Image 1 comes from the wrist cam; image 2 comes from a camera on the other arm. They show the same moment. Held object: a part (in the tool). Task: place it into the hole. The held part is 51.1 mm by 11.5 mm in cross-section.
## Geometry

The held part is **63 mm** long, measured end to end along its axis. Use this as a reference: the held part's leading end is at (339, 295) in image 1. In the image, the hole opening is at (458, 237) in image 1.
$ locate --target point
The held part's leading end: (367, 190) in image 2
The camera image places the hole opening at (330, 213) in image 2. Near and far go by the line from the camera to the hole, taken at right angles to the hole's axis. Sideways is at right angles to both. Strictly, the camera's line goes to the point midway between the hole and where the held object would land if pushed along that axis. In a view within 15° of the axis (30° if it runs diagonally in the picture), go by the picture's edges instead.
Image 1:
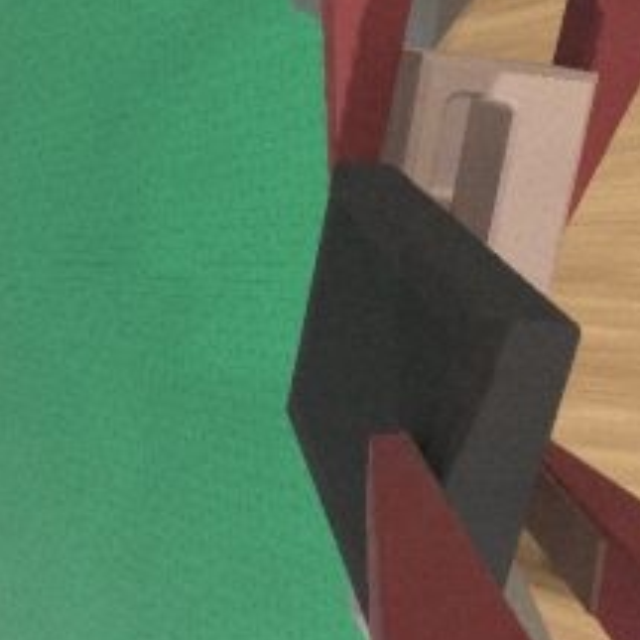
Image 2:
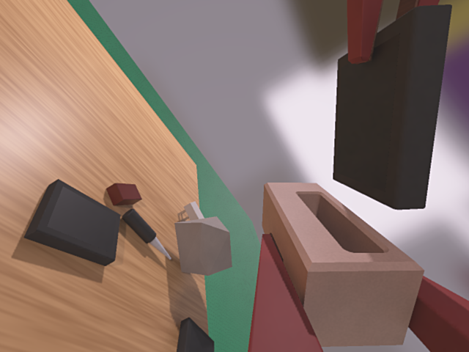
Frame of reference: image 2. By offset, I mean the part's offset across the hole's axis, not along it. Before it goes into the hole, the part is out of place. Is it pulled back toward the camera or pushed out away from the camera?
Pushed out

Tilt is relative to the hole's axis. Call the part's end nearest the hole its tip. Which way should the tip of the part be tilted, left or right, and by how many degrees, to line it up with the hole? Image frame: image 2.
Left, 5 degrees

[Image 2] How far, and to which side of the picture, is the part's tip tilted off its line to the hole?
5° to the right

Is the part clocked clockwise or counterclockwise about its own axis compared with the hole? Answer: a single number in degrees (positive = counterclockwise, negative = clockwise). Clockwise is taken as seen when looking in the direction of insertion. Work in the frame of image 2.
-1

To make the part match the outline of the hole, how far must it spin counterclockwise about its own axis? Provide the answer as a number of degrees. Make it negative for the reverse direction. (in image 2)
1

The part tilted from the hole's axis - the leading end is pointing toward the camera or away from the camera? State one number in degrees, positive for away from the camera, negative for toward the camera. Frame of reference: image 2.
-2

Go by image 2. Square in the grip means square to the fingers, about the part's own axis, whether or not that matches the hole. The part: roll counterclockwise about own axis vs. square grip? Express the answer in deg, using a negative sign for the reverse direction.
-6
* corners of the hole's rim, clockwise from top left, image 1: (451, 95), (517, 103), (464, 368), (402, 362)
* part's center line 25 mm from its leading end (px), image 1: (380, 360)
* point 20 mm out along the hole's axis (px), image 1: (499, 269)
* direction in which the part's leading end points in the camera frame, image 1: [-0.09, -0.31, 0.95]
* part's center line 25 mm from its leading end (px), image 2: (372, 135)
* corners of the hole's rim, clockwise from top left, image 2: (296, 191), (319, 191), (388, 250), (347, 250)
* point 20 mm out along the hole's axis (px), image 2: (336, 166)
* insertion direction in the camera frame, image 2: [-0.01, 0.96, 0.28]
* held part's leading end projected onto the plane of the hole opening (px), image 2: (365, 202)
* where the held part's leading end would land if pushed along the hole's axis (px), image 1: (332, 284)
